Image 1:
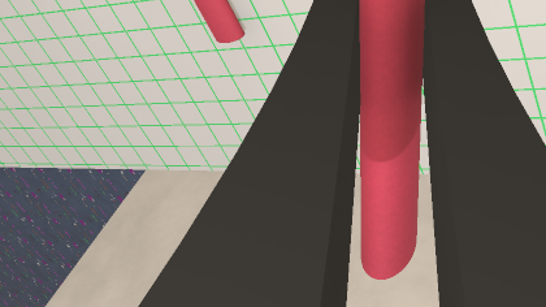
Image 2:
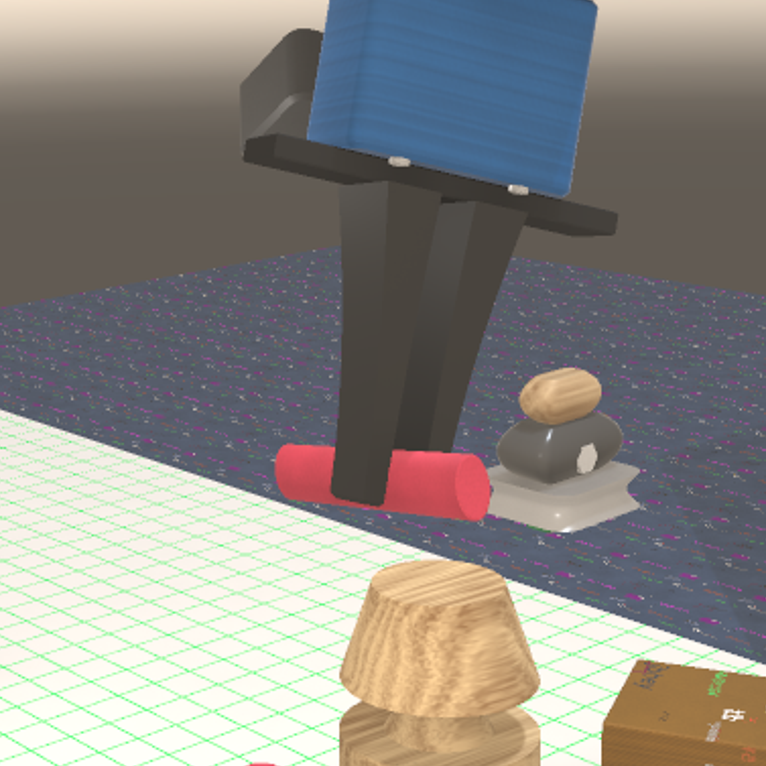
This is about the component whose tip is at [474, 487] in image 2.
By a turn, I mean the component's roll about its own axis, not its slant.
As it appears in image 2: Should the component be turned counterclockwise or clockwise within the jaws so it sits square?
clockwise
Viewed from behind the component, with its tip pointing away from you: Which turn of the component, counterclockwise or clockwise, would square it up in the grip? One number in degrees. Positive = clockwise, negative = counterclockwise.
-16
